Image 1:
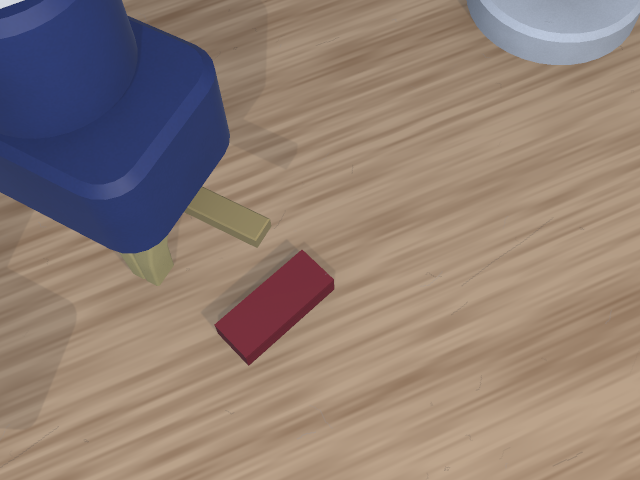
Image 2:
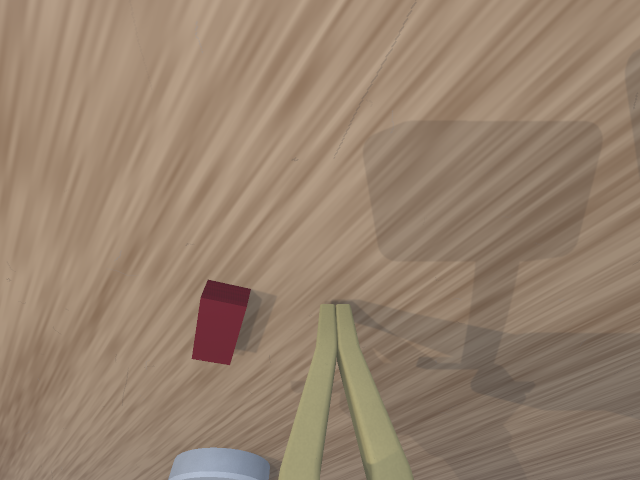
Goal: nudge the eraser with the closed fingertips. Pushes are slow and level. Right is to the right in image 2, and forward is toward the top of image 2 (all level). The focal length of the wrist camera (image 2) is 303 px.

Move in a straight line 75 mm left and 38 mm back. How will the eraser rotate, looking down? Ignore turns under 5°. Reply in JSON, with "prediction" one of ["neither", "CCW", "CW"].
{"prediction": "CW"}
